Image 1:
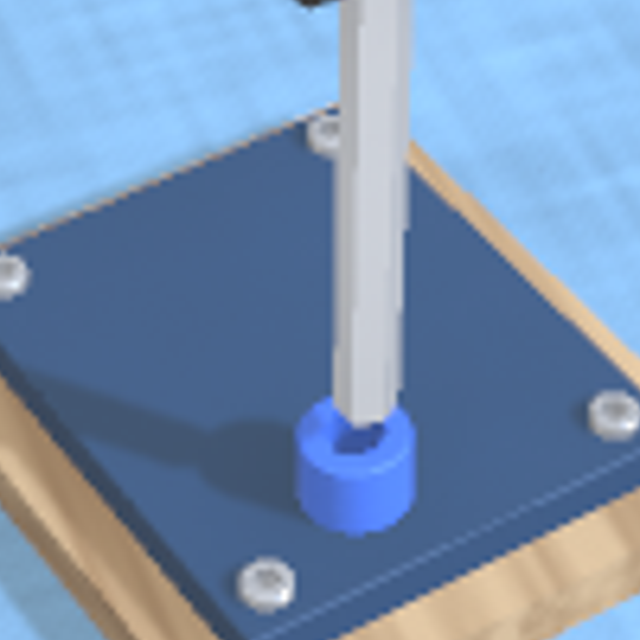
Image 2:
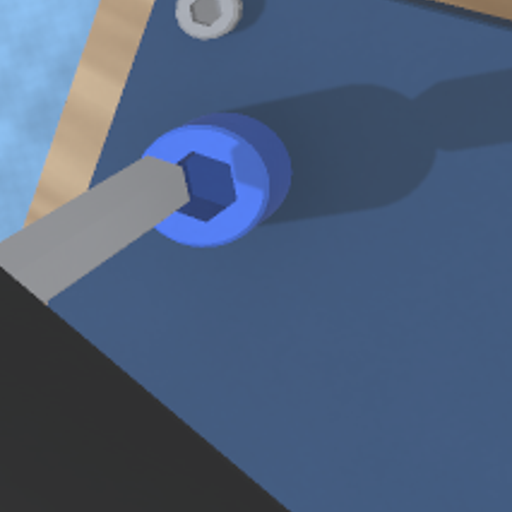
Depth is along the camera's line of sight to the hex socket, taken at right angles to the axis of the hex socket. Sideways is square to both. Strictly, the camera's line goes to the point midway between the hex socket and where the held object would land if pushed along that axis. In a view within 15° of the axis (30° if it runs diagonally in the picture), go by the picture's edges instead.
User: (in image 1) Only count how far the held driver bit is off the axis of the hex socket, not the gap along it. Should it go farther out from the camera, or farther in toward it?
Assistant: Farther out from the camera, 2.2 mm.

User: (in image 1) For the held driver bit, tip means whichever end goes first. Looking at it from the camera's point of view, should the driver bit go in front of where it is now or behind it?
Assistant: behind

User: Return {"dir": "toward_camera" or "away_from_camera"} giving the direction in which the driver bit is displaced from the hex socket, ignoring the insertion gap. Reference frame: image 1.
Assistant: {"dir": "toward_camera"}

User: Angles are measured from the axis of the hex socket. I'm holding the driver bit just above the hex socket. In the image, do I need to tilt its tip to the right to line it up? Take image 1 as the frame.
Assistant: Yes

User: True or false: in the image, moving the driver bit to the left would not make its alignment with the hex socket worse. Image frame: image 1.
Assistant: True

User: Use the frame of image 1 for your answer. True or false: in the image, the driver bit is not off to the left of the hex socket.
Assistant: True
